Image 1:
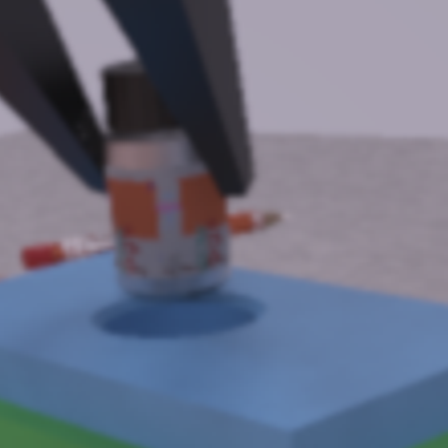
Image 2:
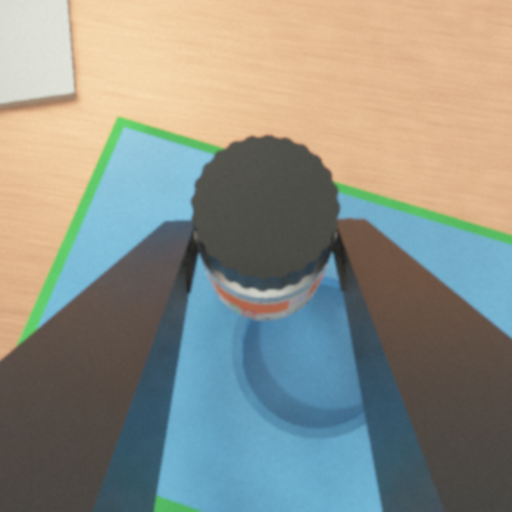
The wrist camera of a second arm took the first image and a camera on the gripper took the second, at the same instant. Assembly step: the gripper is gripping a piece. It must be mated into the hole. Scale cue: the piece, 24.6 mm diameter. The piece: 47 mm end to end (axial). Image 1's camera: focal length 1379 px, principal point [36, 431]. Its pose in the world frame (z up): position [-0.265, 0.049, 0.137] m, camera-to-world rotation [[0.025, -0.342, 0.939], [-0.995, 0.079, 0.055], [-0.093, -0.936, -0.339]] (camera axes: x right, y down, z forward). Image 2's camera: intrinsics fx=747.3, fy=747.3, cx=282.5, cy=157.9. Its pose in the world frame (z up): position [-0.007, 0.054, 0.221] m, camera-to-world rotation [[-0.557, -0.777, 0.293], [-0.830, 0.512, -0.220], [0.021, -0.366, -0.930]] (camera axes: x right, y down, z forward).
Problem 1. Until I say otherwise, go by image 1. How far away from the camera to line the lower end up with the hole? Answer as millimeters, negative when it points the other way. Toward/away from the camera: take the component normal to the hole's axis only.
-20.6

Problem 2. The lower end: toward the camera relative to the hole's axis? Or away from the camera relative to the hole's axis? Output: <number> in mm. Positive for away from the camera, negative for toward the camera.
+20.6

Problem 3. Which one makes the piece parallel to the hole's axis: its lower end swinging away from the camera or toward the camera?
toward

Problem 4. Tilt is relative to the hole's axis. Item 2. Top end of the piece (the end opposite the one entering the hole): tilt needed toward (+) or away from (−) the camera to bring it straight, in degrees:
-2°

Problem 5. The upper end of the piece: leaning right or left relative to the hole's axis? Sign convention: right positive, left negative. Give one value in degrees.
-1
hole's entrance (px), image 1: [177, 313]
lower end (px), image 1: [174, 286]
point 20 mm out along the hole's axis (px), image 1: [172, 215]
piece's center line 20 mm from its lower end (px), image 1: [167, 195]
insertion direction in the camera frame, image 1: [0.09, 0.94, 0.34]
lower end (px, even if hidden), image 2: [265, 264]
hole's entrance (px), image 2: [316, 348]
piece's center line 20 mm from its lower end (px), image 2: [265, 243]
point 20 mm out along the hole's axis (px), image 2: [323, 333]
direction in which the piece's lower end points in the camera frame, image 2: [-0.02, 0.33, 0.94]
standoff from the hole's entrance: 0.5 mm
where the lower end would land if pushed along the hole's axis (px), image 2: [265, 264]
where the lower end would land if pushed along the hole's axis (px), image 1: [174, 288]

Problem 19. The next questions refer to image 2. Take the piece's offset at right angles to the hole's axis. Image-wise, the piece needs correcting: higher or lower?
Lower
